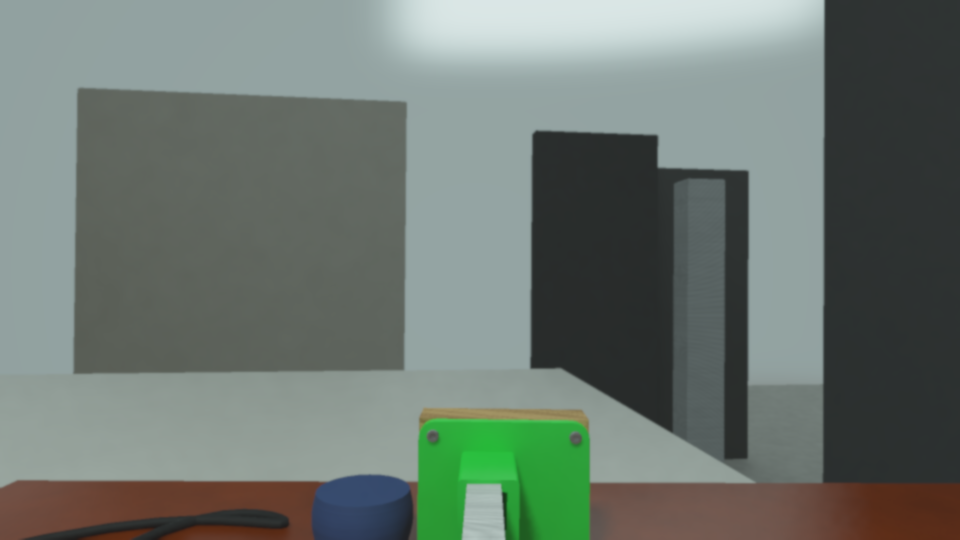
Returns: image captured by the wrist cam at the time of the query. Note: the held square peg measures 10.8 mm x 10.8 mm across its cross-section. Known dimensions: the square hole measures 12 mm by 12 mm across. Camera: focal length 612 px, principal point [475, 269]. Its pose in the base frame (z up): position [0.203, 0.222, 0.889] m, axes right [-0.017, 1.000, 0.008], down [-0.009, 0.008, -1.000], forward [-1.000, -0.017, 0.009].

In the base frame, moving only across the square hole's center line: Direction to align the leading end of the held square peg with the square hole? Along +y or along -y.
+y
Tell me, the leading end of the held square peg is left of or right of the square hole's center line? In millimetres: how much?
1 mm left
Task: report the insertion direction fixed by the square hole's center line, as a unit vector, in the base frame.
[-1.00, 0.00, 0.00]
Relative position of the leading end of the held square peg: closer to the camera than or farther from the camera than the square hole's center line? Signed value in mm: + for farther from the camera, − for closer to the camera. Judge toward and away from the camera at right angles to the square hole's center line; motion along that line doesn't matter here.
-3
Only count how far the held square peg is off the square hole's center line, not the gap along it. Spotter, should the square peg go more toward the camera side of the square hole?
No
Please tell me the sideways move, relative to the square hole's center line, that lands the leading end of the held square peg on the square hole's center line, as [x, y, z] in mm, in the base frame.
[0.0, 1.5, -3.2]
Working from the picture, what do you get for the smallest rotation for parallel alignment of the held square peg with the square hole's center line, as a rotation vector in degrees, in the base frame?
[0, 0, 0]
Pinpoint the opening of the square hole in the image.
[488, 510]
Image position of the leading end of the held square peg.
[483, 500]
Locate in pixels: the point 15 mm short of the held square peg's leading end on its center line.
[483, 520]
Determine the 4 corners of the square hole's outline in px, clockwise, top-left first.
[469, 491], [507, 492], [507, 530], [469, 529]
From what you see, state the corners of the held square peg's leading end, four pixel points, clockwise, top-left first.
[467, 483], [500, 484], [500, 518], [466, 517]
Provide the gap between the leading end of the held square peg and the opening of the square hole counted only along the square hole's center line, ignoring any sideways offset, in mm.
0
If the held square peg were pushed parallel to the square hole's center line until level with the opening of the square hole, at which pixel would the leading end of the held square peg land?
[483, 500]
